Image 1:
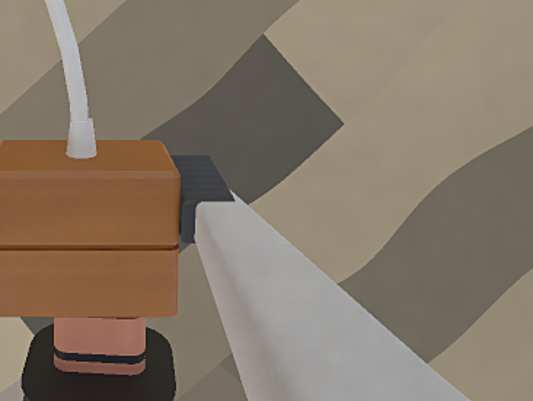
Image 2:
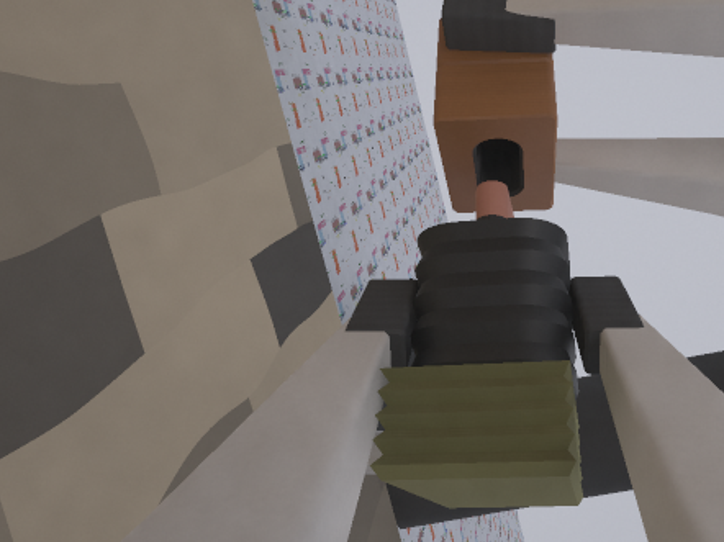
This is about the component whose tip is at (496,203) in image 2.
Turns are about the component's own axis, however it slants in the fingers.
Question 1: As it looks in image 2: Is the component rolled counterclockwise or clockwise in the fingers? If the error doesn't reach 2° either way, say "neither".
Counterclockwise
